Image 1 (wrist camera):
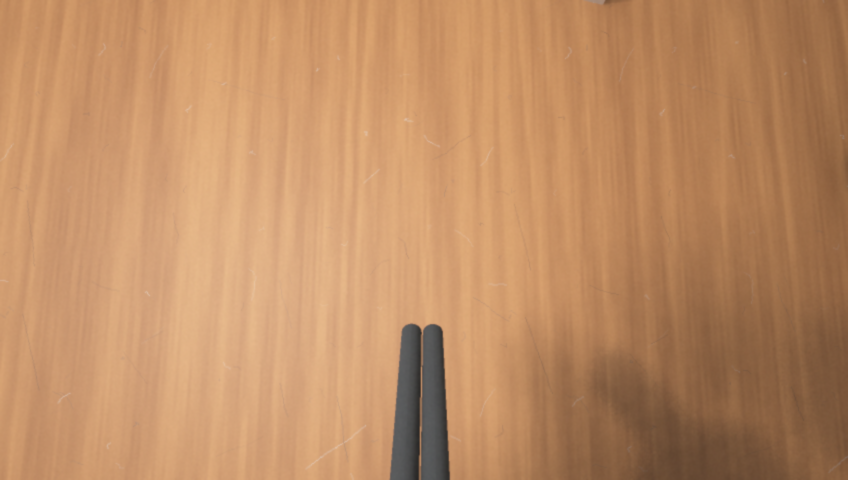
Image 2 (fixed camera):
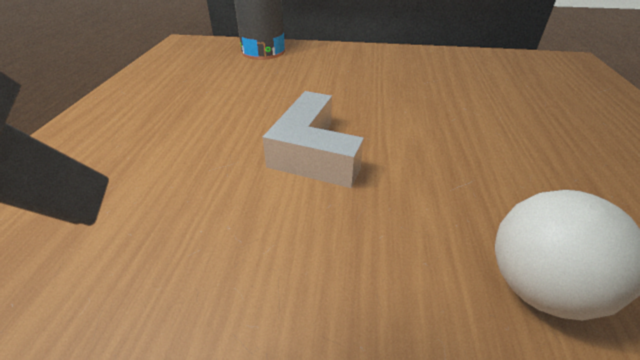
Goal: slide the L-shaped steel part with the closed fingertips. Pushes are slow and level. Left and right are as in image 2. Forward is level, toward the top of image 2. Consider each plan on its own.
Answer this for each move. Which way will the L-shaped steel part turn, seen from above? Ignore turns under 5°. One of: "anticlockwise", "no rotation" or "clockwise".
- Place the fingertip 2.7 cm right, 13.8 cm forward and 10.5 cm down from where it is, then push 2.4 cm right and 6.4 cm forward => clockwise
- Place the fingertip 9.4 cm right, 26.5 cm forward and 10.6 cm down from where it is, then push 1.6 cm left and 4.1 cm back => no rotation
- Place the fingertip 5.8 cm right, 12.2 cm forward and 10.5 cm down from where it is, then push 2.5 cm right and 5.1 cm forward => anticlockwise
